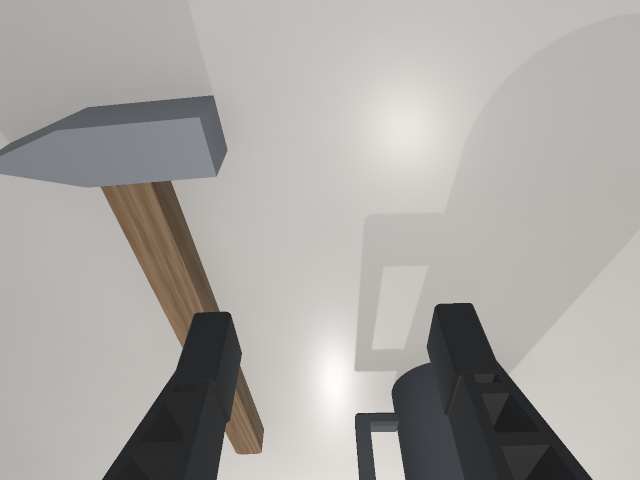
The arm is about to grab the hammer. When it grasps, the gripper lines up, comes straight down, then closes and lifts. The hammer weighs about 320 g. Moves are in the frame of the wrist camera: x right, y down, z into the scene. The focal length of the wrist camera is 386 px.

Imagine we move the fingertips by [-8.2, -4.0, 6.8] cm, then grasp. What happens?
It's held firmly, and lifts cleanly.

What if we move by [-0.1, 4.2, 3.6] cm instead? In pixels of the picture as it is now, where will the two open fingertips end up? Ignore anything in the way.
[256, 429] and [396, 425]

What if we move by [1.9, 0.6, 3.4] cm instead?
[314, 328] and [457, 323]

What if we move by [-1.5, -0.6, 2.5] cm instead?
[206, 295] and [359, 290]

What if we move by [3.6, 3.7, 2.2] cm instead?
[369, 437] and [526, 432]
